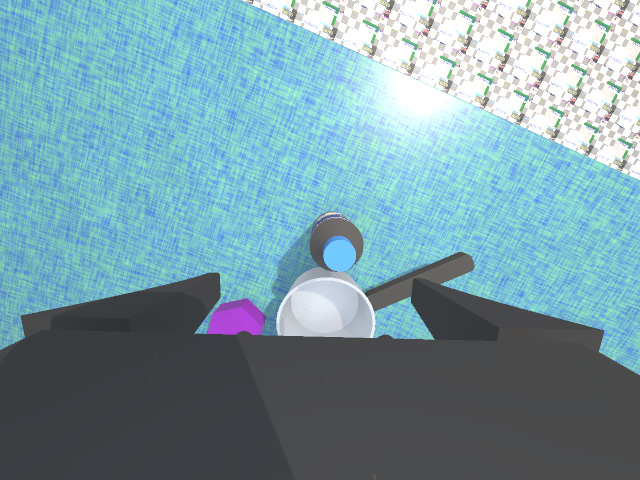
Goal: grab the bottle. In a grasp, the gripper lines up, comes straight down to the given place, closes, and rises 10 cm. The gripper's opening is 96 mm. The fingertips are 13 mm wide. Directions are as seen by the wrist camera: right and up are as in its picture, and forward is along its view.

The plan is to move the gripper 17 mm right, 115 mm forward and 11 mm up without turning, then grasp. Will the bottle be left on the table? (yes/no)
no

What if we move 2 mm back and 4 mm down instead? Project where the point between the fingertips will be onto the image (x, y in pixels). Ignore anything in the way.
[316, 296]

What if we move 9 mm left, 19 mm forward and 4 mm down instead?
[302, 288]

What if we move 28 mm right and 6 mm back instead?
[375, 289]

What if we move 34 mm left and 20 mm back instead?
[234, 296]
